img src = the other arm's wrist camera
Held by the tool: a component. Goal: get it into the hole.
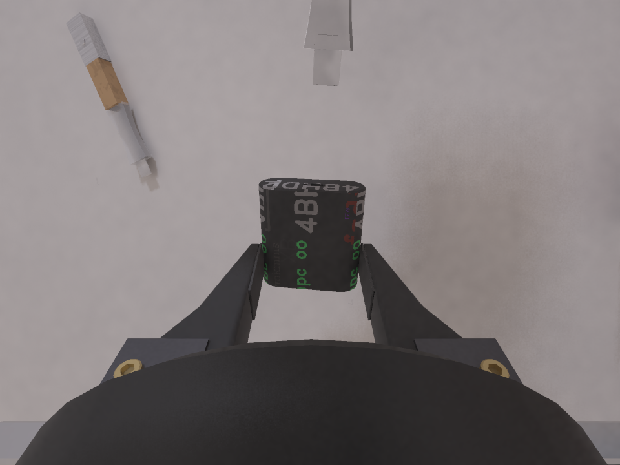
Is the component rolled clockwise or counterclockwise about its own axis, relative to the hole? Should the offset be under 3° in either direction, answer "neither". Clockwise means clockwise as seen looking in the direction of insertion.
counterclockwise
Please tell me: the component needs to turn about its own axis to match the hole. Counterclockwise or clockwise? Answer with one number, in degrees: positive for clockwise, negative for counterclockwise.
+10
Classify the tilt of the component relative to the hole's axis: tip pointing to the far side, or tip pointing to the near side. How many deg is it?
far side, 5°
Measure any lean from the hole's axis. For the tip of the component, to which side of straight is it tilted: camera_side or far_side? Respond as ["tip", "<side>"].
["tip", "far_side"]
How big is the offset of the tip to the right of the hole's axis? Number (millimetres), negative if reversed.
+2.4
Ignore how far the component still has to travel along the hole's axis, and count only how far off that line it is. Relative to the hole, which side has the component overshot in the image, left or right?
Right
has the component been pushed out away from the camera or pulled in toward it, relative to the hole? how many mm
pulled in toward the camera, 2.2 mm
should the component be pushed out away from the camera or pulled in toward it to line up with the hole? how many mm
pushed out away from the camera, 2.2 mm
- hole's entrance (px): (314, 184)
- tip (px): (325, 85)
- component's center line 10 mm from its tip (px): (328, 38)
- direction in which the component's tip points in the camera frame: [-0.05, 0.86, 0.50]
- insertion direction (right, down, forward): [-0.02, 0.91, 0.42]
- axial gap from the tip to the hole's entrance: 26.7 mm
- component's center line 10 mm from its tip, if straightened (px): (326, 38)
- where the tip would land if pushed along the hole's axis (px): (322, 187)
